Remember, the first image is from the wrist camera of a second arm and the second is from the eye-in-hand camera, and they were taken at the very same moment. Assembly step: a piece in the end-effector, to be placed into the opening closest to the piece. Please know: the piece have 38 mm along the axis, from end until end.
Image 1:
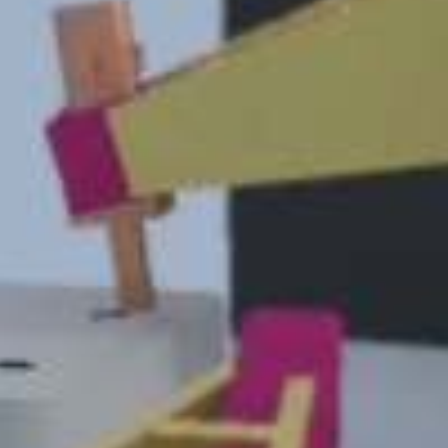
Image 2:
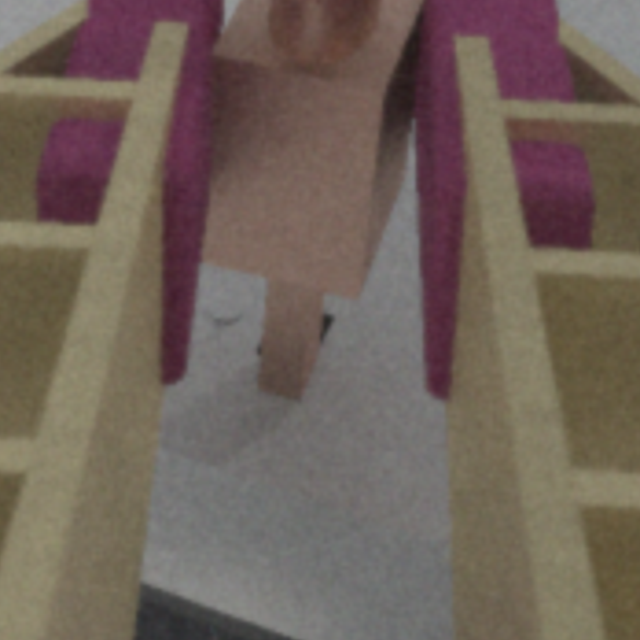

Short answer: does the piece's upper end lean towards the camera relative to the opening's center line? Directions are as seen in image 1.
No
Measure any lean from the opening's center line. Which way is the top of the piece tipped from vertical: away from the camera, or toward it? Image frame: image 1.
away
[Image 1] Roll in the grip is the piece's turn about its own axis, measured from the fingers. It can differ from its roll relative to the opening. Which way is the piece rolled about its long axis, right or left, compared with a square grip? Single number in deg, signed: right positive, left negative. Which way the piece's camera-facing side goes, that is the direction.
-13
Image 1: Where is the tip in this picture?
(138, 310)
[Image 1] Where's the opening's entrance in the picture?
(111, 313)
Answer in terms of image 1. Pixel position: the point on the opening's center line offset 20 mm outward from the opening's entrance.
(104, 155)
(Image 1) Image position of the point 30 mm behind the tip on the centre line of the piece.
(99, 72)
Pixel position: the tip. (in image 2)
(287, 375)
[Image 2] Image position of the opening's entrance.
(295, 334)
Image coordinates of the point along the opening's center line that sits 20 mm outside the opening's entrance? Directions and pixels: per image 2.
(305, 86)
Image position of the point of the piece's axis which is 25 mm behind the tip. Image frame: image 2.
(324, 18)
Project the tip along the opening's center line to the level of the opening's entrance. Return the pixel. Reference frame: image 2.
(287, 379)
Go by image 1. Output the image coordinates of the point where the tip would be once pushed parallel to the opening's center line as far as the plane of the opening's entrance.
(138, 313)
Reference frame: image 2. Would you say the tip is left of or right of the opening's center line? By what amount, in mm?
Left, 0.4 mm
